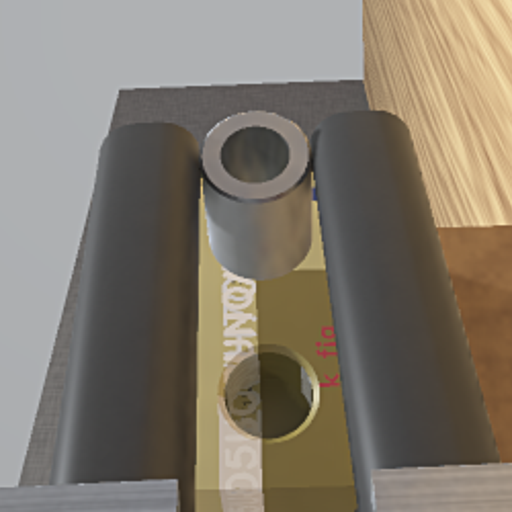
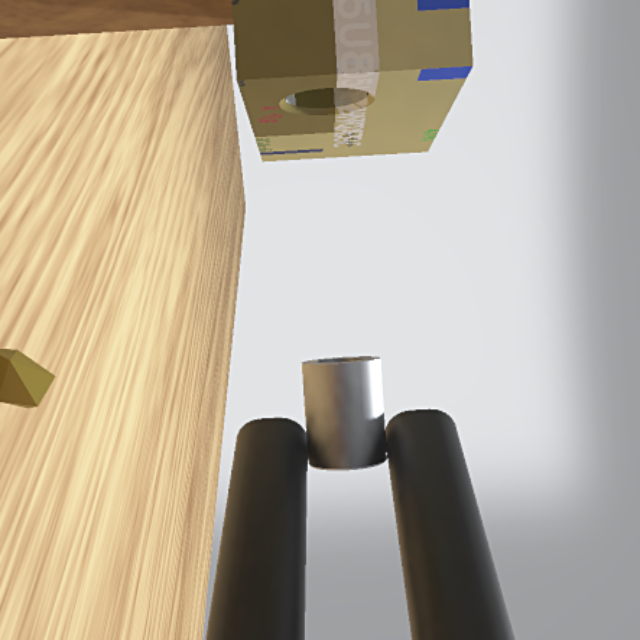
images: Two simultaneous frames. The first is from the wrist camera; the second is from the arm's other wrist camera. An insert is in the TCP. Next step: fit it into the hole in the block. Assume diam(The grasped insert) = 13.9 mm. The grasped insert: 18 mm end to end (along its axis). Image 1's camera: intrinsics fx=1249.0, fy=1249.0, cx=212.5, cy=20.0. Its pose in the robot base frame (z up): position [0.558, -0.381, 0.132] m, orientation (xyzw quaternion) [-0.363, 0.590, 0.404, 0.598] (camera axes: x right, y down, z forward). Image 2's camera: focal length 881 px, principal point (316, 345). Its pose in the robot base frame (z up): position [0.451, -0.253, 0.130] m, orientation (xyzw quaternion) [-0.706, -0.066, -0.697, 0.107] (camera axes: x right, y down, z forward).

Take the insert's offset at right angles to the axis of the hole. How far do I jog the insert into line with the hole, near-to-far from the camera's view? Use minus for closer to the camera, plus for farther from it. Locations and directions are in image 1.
-4.4 mm

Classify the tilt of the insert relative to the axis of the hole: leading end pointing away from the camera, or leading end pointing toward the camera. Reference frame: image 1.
Toward
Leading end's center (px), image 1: (260, 234)
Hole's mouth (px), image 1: (268, 392)
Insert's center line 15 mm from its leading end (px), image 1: (256, 169)
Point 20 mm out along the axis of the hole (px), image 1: (265, 340)
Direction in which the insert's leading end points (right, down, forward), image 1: [0.06, 0.67, 0.74]
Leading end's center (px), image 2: (341, 360)
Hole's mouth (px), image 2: (327, 102)
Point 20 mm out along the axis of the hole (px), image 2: (333, 219)
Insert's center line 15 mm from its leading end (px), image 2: (346, 445)
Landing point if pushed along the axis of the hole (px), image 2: (326, 109)
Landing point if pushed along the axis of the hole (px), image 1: (268, 365)
